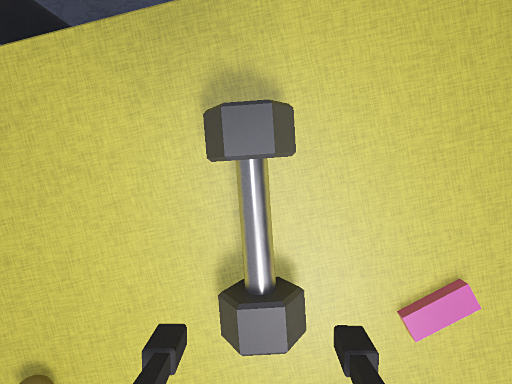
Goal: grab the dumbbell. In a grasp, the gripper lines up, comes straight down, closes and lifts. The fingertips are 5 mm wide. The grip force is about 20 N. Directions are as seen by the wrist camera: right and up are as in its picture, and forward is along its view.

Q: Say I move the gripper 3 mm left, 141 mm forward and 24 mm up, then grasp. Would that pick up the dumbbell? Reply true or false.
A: false

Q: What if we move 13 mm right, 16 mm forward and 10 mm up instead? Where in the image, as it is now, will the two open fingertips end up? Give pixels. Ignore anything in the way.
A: (231, 291) and (360, 292)

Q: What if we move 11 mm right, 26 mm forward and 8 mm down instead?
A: (226, 329) and (346, 330)

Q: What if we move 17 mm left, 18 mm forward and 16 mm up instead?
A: (152, 274) and (278, 275)

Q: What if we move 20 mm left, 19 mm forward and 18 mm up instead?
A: (143, 268) and (268, 268)
